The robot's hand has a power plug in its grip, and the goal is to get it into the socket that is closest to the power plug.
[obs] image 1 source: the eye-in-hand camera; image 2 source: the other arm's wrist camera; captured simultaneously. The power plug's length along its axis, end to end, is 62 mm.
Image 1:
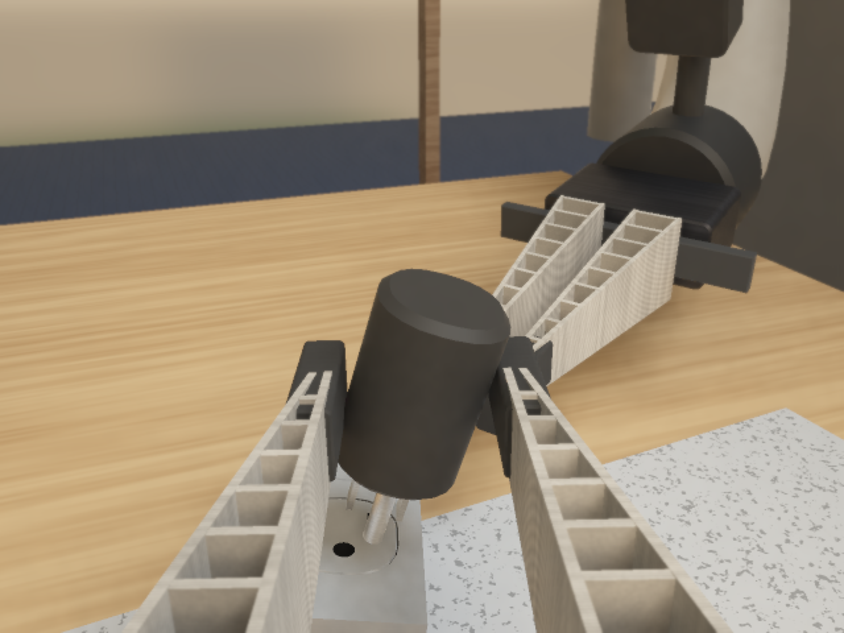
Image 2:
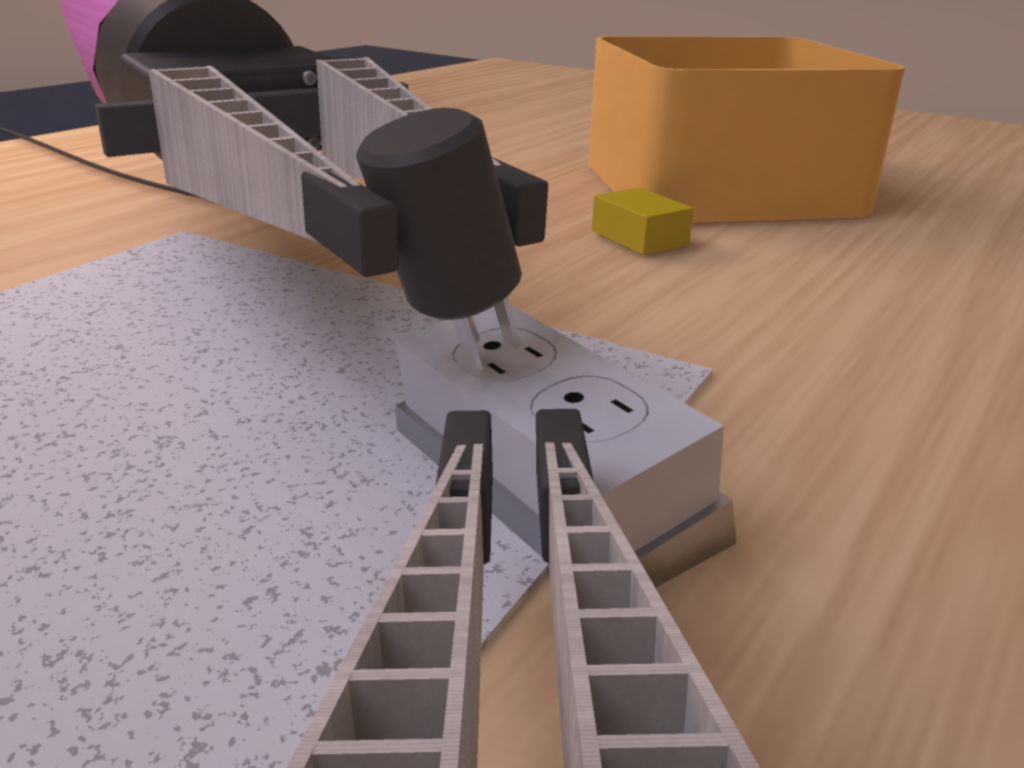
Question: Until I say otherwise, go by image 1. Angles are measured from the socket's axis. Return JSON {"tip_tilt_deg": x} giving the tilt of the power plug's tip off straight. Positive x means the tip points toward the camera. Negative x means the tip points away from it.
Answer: {"tip_tilt_deg": -2}

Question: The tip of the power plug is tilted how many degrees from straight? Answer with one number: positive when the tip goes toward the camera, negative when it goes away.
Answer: -2°

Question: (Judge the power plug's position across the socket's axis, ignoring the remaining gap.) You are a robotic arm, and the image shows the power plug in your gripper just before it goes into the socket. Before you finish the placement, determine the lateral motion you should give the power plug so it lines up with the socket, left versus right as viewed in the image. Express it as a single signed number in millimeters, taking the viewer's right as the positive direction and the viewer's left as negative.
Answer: -7 mm

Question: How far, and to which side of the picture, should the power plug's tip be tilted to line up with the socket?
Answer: 10° to the right

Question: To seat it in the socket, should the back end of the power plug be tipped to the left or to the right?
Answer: left

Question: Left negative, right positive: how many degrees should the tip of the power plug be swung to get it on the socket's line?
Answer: 10°
